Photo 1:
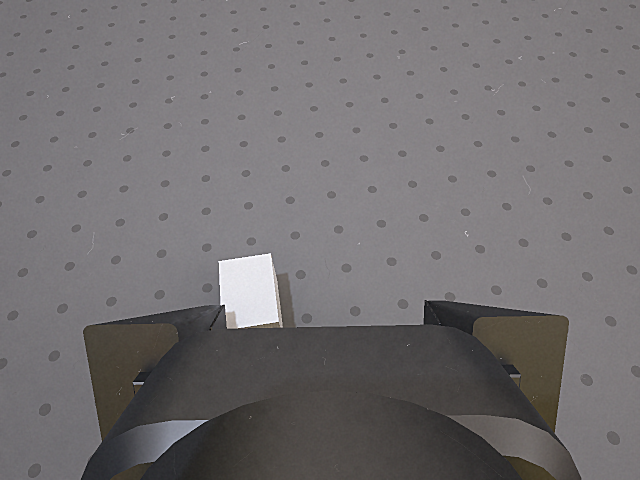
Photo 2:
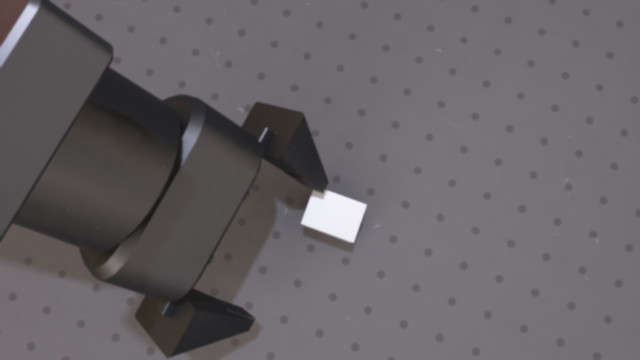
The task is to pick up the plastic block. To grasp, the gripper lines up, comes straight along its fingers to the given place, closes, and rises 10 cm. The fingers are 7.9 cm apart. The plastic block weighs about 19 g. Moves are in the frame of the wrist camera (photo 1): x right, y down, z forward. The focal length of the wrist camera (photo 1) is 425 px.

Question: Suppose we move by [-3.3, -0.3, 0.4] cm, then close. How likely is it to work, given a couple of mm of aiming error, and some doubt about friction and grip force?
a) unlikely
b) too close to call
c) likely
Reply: b

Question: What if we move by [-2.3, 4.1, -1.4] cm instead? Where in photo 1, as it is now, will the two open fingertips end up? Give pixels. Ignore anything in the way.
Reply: [156, 440] and [370, 436]

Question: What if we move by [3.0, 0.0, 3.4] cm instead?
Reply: [304, 308] and [469, 305]

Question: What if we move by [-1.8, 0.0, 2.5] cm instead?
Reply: [199, 311] and [371, 307]
